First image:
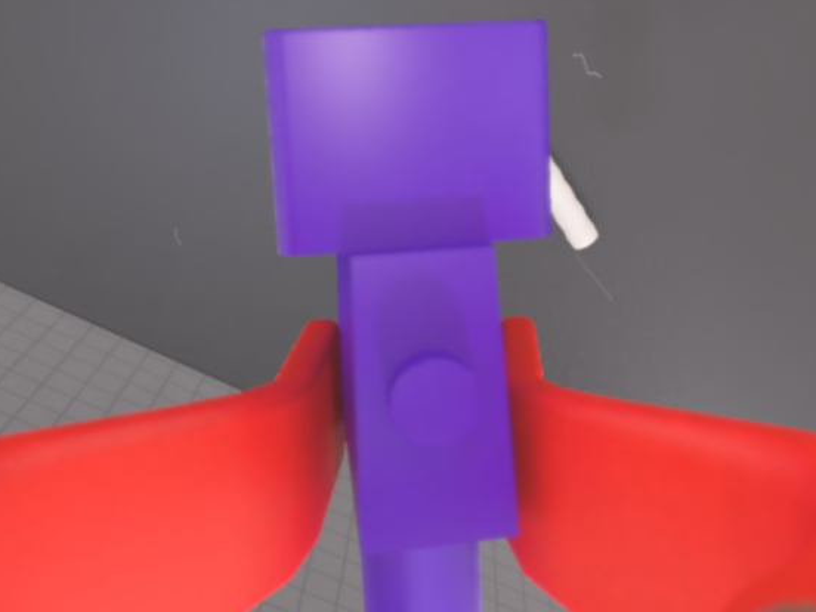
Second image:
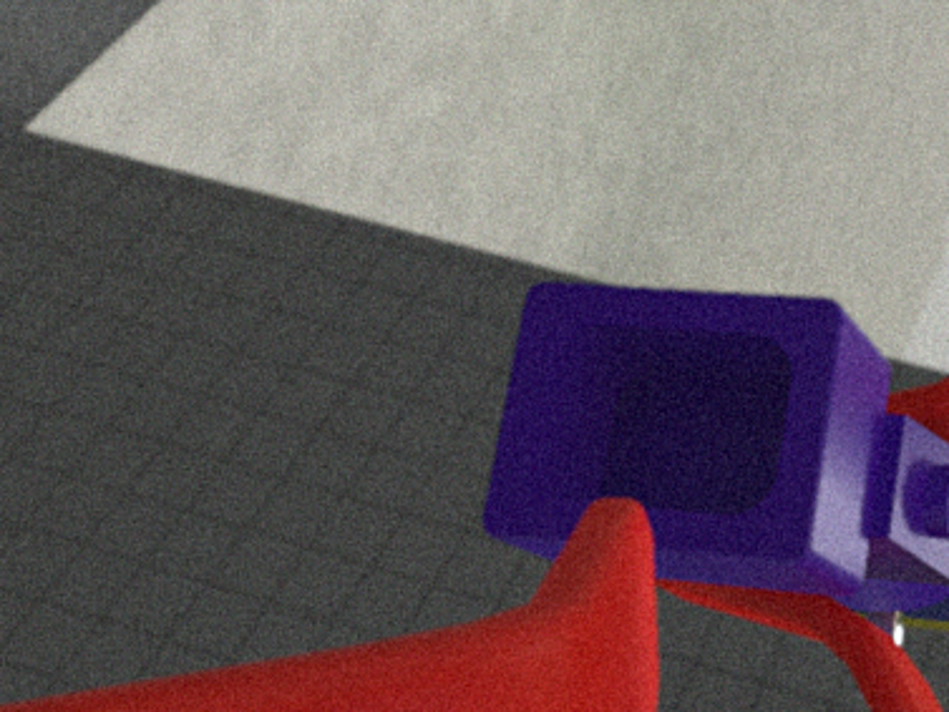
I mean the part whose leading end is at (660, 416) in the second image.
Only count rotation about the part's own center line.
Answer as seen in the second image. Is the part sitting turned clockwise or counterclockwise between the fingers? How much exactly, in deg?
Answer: Counterclockwise, 10°
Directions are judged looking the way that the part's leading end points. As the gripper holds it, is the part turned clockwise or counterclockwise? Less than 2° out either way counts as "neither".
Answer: Clockwise
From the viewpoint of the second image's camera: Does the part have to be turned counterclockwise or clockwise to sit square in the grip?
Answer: Clockwise
